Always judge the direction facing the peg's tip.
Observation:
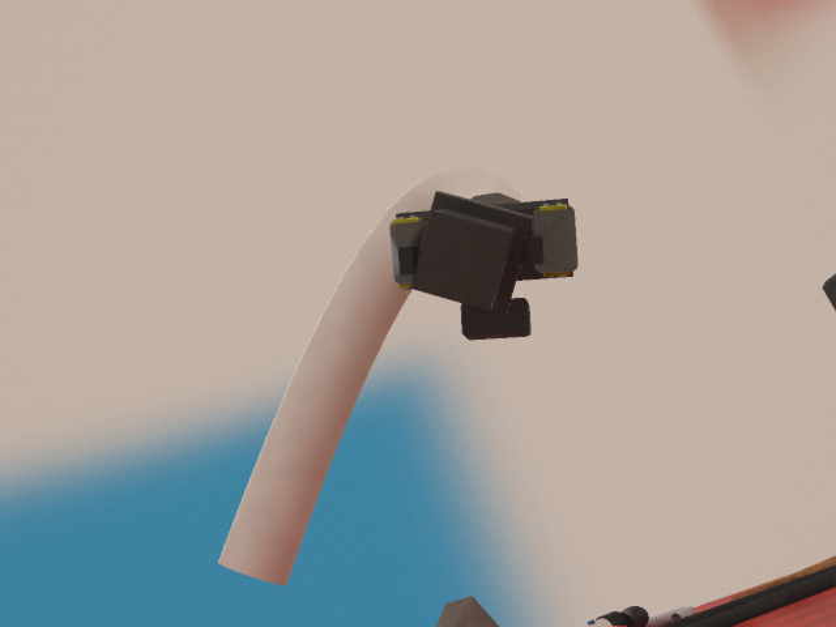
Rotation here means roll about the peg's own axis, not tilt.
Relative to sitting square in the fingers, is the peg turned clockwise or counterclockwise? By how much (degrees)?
Clockwise, 20°
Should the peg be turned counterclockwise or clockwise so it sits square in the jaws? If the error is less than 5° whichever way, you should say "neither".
Counterclockwise
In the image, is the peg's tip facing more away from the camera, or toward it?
Toward
